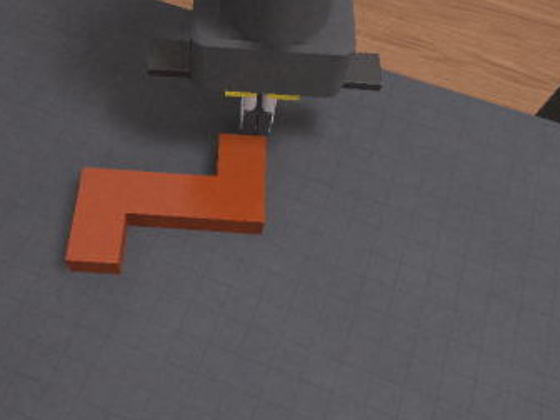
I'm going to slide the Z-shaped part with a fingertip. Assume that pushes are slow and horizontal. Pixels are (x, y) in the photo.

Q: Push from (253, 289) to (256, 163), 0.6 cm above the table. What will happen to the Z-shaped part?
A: It slides, and turns counterclockwise by about 40° (seen from above).
